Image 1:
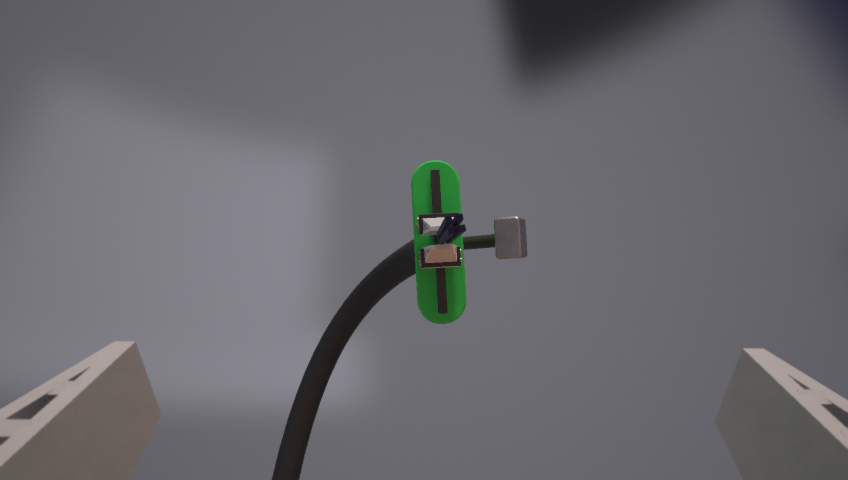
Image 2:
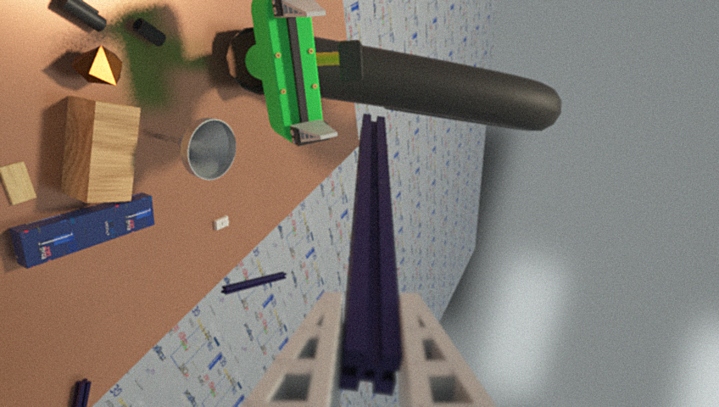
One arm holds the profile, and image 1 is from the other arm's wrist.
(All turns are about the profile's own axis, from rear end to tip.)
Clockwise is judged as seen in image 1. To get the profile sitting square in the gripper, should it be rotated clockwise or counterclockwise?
Clockwise
